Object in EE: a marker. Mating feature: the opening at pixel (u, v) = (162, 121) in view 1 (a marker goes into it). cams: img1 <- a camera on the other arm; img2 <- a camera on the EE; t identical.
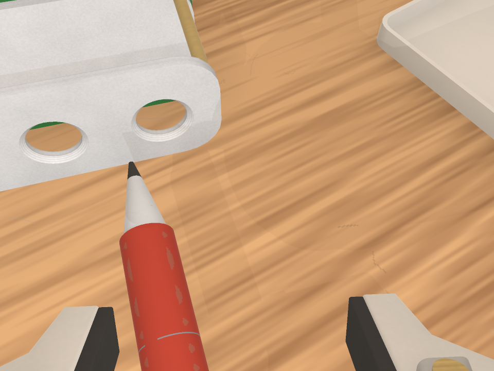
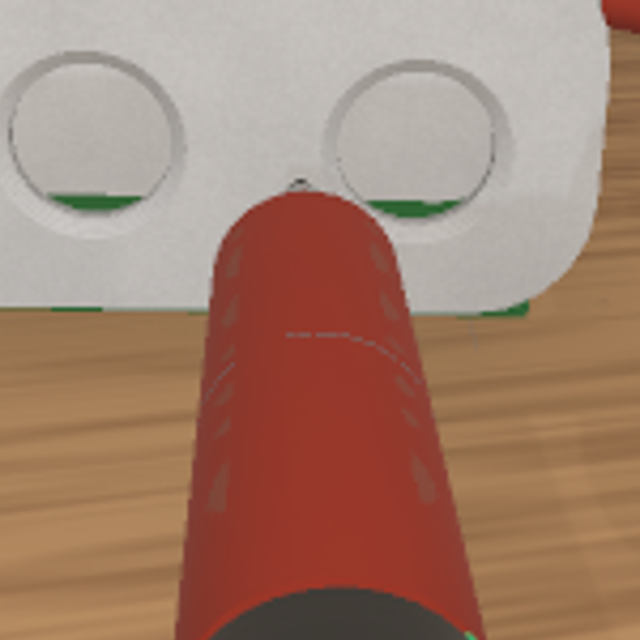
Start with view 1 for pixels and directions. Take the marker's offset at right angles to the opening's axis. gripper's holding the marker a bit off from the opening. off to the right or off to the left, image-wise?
to the left

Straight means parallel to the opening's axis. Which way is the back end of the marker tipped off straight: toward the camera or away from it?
The back end is tipped toward the camera.

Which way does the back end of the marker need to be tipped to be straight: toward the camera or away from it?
The back end needs to be tipped away from the camera.

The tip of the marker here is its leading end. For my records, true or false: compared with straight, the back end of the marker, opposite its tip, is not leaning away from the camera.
True
